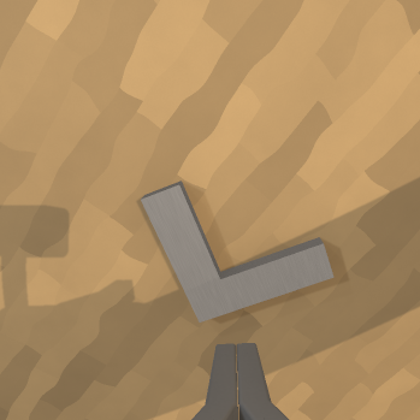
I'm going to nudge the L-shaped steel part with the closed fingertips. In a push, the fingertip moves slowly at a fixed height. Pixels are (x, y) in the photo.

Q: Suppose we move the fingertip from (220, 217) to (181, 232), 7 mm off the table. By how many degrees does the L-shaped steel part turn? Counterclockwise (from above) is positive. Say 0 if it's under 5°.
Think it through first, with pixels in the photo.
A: In the photo, it goes mostly left.
The center of mass is at (228, 263).
The push's line passes above the center of mass.
Pushing left, above the center of mass, turns it counterclockwise.
Answer: 18
